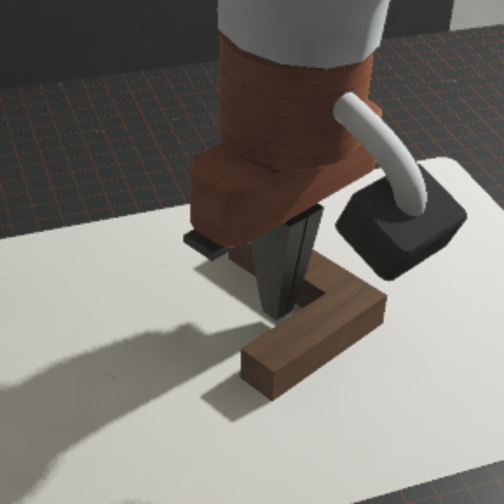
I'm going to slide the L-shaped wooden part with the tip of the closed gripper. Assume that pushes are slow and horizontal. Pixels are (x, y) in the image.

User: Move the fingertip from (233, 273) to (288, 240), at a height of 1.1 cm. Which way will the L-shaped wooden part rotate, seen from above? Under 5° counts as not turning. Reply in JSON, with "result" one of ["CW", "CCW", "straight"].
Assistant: {"result": "CW"}
